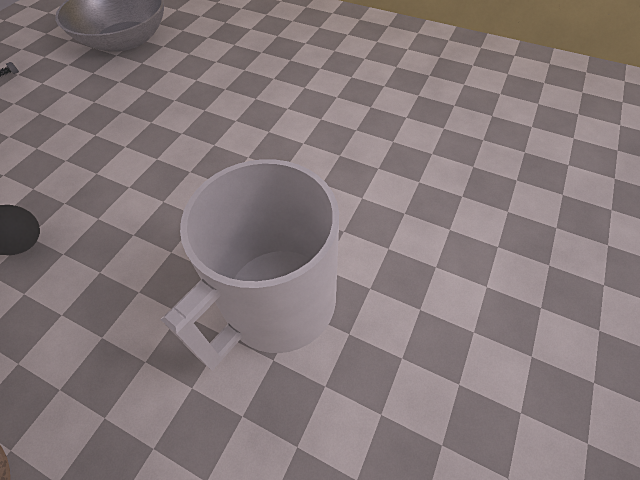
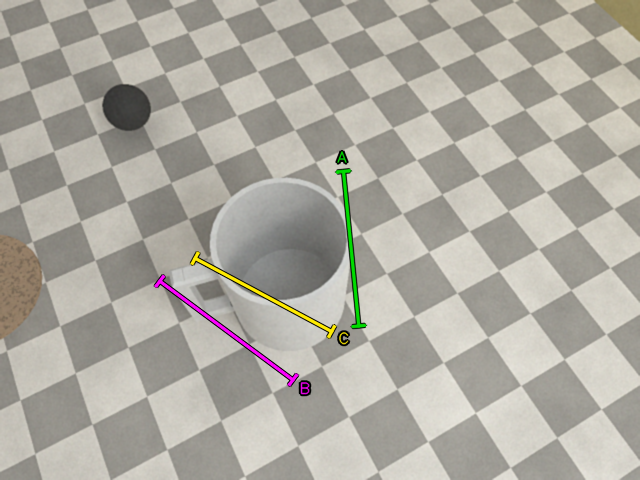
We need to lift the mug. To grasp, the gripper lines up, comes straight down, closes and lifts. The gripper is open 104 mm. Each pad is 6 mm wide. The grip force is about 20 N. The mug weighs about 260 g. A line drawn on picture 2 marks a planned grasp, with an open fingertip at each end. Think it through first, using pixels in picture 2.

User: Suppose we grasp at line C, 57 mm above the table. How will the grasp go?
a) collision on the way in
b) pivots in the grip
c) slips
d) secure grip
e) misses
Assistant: Open fingertips: (195, 258) and (331, 331)
Way in: clear.
The fingers overlap it by 45 mm from their tips.
Width at the pads: 72 mm
Once gripped, the pads press on it about 20° from head-on.
Weight: about 260 g
Center of mass: (278, 277), 20 mm horizontally from the middle of where it's gripped
The pads can hold that.
Answer: d
